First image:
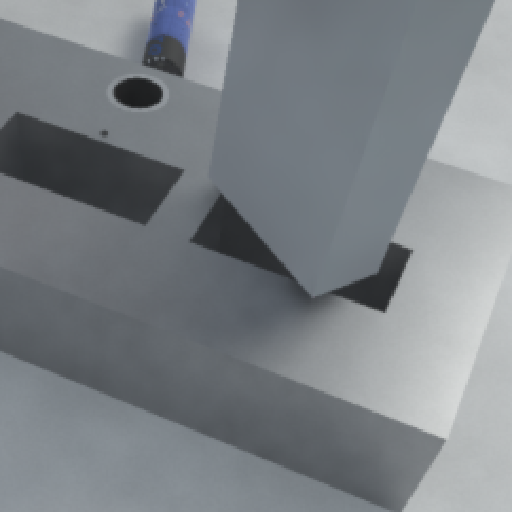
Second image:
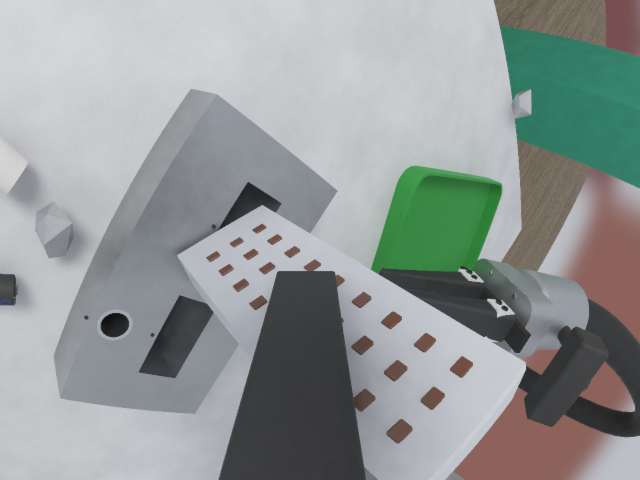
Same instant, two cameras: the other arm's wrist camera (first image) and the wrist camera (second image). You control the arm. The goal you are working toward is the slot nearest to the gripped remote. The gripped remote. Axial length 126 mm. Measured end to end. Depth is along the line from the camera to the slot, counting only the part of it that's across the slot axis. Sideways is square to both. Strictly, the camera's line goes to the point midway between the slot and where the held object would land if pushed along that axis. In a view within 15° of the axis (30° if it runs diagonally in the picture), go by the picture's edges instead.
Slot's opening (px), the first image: (301, 245)
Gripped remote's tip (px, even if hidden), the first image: (289, 226)
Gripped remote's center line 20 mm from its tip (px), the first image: (310, 153)
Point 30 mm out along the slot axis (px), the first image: (330, 131)
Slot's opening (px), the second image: (237, 237)
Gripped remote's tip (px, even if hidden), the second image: (227, 245)
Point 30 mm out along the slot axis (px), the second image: (270, 269)
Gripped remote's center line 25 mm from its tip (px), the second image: (253, 268)
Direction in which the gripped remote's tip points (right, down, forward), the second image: [-0.62, -0.37, 0.70]
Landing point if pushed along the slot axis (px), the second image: (226, 244)
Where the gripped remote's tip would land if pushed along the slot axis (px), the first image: (288, 230)

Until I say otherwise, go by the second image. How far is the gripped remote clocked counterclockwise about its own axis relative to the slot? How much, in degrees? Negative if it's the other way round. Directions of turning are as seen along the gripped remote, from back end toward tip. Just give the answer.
-34.6

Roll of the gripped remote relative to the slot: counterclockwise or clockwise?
Clockwise

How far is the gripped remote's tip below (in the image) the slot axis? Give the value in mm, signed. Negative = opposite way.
5.5

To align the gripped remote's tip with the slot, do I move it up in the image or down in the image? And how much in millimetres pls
5.5 mm up

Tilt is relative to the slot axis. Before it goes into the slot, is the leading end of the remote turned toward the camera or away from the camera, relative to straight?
away

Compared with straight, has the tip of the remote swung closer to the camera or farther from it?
farther

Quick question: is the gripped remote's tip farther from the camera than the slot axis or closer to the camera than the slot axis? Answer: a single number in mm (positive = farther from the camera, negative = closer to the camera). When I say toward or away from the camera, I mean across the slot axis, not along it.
-2.1

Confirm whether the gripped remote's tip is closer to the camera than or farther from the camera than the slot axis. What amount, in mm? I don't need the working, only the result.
2.1 mm closer

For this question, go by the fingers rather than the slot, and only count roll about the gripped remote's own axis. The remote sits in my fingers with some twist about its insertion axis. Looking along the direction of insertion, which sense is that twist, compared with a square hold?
Counterclockwise

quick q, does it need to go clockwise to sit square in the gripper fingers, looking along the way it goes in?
yes

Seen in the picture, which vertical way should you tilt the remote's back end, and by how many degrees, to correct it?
Down, 1.9°

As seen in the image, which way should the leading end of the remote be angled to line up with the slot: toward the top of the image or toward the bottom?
top
